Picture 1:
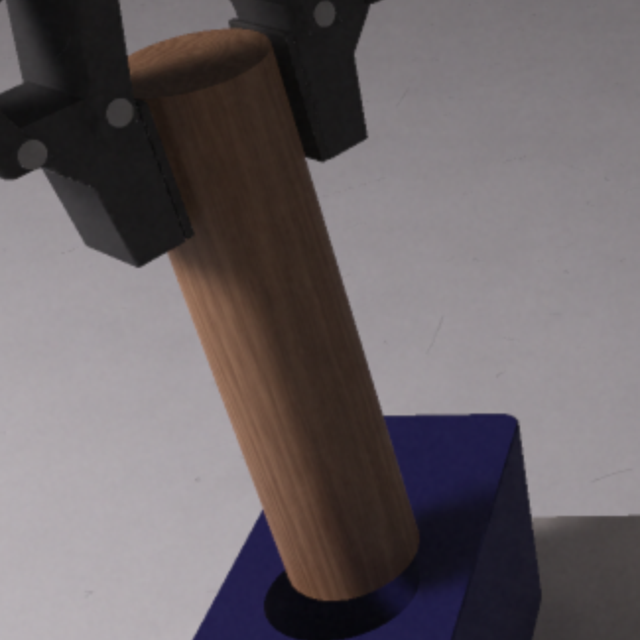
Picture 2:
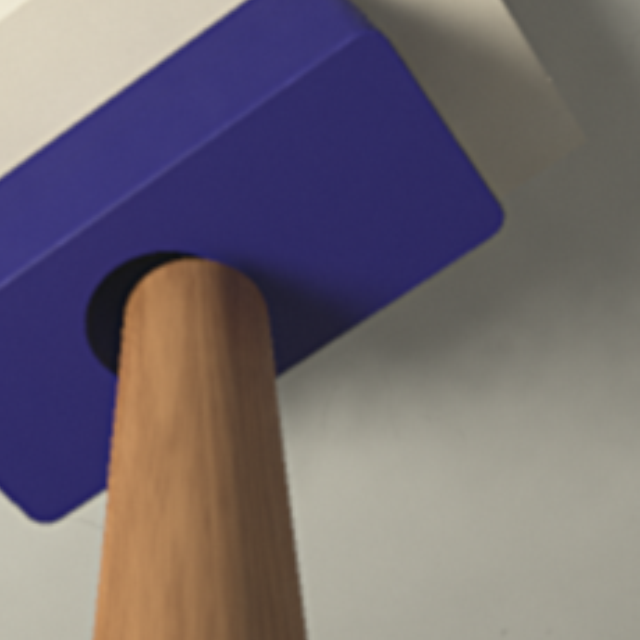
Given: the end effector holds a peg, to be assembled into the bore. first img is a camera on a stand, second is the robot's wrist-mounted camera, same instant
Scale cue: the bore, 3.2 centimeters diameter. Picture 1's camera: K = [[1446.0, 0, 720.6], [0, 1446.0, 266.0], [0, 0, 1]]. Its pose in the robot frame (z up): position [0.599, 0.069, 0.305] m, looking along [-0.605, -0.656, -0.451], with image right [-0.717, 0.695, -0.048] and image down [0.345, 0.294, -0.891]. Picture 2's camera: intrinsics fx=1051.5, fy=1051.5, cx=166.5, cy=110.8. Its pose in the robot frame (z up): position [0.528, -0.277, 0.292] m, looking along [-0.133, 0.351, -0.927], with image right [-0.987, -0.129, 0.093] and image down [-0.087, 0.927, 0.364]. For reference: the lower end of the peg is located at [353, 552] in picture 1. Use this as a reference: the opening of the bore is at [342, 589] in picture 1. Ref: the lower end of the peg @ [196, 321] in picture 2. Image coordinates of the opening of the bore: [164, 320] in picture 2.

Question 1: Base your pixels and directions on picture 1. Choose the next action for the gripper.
Tilt the peg's rear end 5° right and 4° to the far side, pivoting on its leading end. Shift the peg 0.004 m left and 0.005 m to the near side. Then push it straight in.
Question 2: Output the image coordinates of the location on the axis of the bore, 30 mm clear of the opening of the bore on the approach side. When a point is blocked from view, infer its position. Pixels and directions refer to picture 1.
[317, 470]
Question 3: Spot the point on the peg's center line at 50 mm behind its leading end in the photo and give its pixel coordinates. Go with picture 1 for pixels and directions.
[289, 361]
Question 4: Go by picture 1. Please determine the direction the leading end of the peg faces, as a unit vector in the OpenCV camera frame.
[0.11, 0.84, 0.53]
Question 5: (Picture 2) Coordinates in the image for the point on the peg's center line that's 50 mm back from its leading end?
[198, 506]
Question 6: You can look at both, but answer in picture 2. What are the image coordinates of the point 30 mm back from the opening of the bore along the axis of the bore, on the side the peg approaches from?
[179, 415]
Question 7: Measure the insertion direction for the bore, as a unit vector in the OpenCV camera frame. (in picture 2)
[-0.09, -0.36, 0.93]
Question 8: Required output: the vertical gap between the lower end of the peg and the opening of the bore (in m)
0.005 m
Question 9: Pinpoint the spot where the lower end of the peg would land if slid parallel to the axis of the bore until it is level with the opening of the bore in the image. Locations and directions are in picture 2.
[193, 308]
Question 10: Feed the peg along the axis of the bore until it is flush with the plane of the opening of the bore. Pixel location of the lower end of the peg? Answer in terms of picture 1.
[357, 570]
